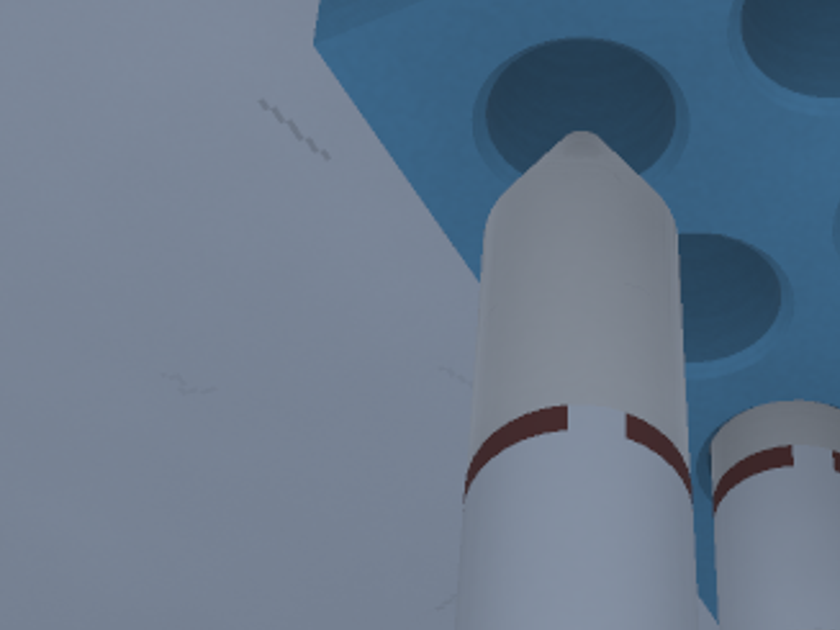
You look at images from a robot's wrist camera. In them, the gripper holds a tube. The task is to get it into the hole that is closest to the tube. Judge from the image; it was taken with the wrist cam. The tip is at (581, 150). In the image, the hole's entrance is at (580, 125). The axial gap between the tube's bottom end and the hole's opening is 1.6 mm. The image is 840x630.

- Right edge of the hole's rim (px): (676, 126)
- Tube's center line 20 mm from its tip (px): (580, 314)
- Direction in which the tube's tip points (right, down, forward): [0.00, -0.60, 0.80]
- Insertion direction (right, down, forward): [0.00, -0.69, 0.72]
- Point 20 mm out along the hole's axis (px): (579, 315)
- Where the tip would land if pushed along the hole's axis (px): (581, 136)

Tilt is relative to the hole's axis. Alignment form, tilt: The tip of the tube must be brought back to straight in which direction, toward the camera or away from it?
The tip must be brought back 6.9° toward the camera.

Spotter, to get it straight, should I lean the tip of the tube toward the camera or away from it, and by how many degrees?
Toward the camera, 6.9°

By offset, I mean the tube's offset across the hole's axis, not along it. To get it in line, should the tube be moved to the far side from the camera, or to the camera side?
To the camera side, 1 mm.

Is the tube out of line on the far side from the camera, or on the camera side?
On the far side from the camera, 1 mm.

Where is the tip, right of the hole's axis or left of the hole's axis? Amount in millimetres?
0 mm

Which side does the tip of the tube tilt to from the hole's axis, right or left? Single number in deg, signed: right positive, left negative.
0.0

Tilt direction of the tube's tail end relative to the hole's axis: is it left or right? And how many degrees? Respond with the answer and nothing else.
0.0°
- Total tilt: 6.9°
